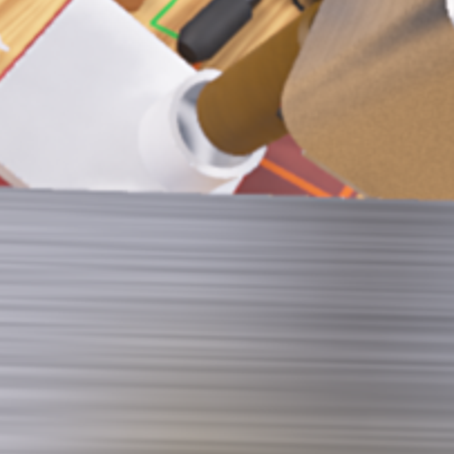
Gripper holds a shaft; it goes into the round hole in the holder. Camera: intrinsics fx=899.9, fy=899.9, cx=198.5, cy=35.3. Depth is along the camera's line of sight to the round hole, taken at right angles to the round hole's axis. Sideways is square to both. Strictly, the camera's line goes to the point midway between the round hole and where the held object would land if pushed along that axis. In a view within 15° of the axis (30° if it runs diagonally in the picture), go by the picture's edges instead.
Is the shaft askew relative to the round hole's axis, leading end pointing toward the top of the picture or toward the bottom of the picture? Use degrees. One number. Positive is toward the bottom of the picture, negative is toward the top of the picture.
0
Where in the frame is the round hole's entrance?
[219, 123]
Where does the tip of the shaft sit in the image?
[231, 117]
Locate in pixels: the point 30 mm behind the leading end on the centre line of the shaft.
[273, 90]
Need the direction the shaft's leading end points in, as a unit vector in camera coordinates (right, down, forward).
[-0.43, 0.37, 0.82]
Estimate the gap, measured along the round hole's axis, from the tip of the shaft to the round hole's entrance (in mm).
10.1 mm
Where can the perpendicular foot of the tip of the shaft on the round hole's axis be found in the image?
[232, 114]
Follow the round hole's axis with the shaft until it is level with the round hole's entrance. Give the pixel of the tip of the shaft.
[218, 125]
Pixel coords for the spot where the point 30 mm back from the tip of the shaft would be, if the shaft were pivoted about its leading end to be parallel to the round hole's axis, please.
[272, 90]
